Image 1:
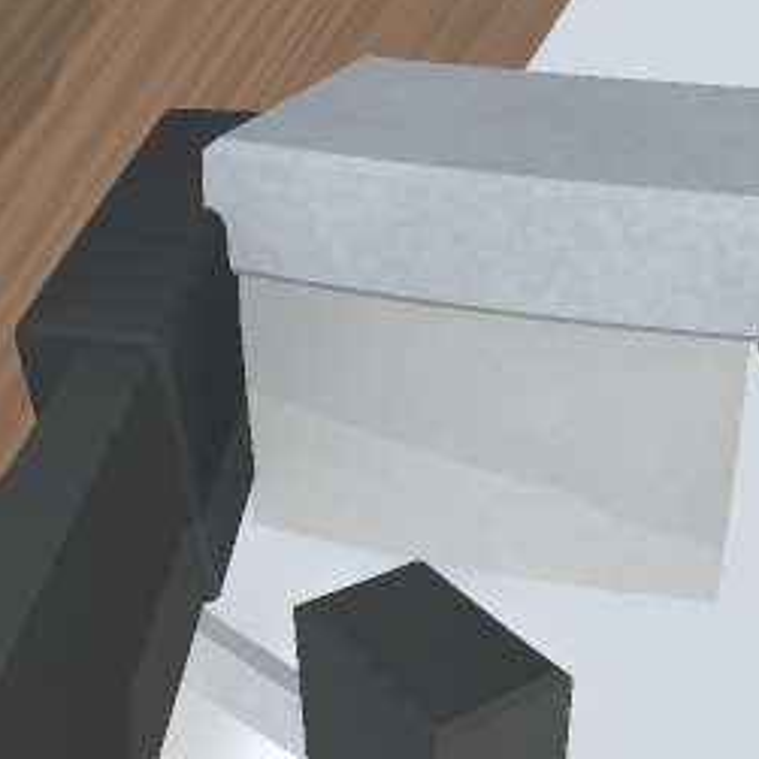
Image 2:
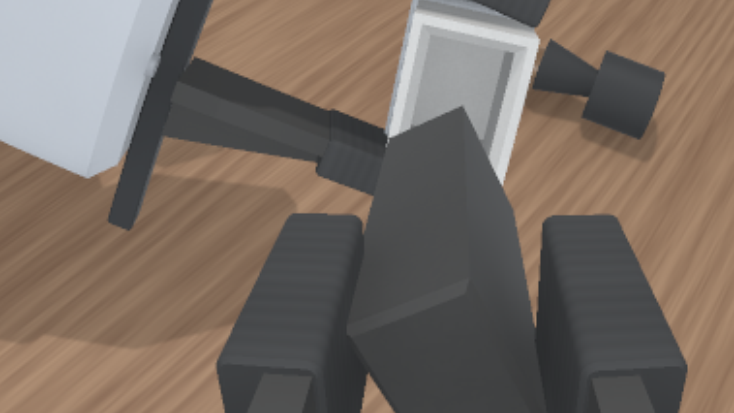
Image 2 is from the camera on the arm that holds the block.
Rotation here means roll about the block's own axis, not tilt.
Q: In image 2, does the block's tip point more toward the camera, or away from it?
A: away

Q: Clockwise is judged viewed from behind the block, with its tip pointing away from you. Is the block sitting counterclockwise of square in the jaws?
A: yes
